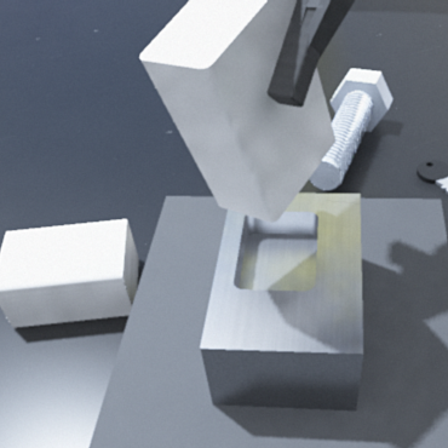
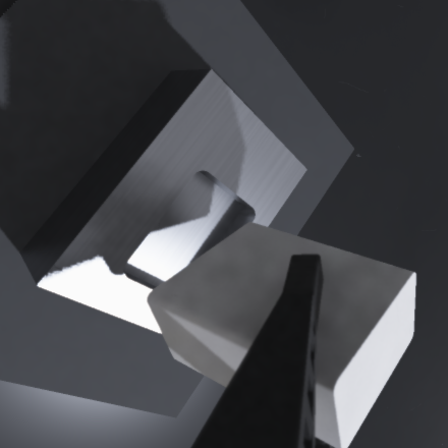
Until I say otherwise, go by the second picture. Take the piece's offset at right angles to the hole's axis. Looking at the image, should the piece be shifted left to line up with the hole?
No
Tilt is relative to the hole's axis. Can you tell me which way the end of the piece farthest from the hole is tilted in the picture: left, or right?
Right
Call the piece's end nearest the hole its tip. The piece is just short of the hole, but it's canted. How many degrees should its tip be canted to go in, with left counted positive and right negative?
-16°
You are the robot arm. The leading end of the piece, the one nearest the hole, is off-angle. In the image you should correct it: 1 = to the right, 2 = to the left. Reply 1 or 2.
1
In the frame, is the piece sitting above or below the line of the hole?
Below
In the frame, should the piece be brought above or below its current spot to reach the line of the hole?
Above
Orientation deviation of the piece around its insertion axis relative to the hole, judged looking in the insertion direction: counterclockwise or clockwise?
clockwise
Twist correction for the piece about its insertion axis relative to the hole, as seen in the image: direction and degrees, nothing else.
counterclockwise 31°
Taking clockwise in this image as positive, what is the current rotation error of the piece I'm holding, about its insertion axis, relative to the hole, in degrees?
+31°
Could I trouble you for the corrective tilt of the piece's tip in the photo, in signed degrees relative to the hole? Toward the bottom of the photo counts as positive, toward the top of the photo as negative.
+5°
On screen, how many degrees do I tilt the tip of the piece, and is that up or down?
5°, down
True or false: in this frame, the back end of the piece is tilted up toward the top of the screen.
False
